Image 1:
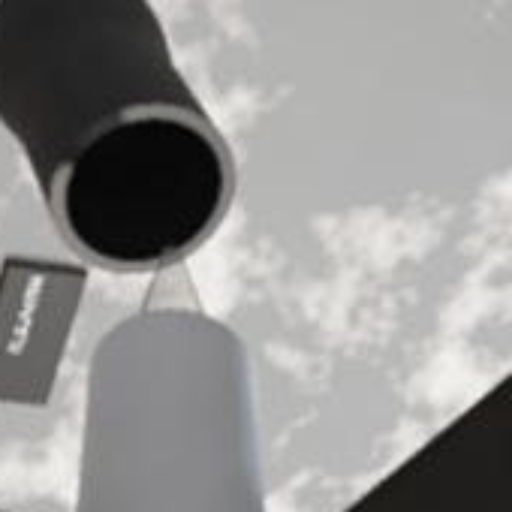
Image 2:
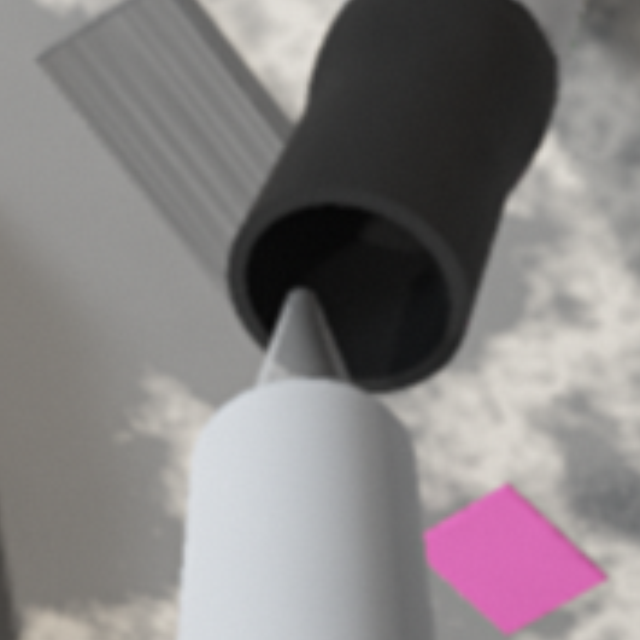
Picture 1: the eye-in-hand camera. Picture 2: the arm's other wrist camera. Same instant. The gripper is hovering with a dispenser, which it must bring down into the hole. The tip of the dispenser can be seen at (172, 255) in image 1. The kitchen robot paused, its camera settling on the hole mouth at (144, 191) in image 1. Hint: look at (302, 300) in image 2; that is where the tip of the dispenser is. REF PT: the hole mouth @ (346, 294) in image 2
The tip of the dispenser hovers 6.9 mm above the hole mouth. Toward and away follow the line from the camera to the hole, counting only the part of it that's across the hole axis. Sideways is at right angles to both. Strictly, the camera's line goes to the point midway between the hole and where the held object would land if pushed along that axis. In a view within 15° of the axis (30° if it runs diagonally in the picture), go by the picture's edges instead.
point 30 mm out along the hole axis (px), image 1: (230, 351)
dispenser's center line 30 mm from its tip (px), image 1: (171, 441)
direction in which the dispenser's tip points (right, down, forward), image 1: [0.06, -0.41, 0.91]
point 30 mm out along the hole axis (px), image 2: (240, 545)
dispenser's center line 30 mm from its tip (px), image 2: (306, 562)
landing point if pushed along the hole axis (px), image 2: (324, 252)
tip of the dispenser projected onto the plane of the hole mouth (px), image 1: (155, 223)
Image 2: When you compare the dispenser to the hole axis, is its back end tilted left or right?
right
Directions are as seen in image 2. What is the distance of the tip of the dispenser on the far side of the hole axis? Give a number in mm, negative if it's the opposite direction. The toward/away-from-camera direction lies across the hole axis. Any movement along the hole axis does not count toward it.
-3
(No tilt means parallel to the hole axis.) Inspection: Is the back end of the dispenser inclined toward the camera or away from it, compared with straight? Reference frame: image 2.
The back end is inclined 8° toward the camera.
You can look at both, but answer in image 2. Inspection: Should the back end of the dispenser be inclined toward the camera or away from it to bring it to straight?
The back end should be inclined 8° away from the camera.
